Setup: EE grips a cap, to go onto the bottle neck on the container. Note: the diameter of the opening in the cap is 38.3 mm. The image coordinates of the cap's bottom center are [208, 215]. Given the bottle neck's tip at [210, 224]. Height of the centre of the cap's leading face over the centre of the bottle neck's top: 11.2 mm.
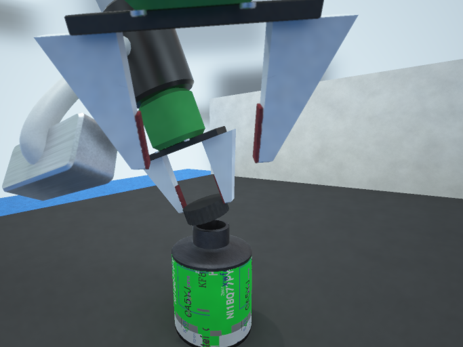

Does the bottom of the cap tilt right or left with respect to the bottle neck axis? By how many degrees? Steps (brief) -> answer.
Bottom at [208, 215]
10 mm back along its center line: [204, 206]
If it were straight, that would be at [208, 205]
The difference has a component of 3.3 px left
At about 1.02 px/mm, that's 3.3 / 1.02 = 3.2 mm
Its top leans asin(3.2 / 10) = 19° that way, so its bottom points right
Answer: 19° right
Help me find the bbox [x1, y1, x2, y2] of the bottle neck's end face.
[193, 218, 228, 230]
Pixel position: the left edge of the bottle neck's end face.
[193, 224]
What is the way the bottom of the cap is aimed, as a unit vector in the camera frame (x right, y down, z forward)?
[0.35, 0.93, 0.13]
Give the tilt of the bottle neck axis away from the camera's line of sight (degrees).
70
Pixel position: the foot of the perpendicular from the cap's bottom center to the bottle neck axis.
[210, 213]
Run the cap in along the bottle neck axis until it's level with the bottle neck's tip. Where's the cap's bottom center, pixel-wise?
[208, 226]
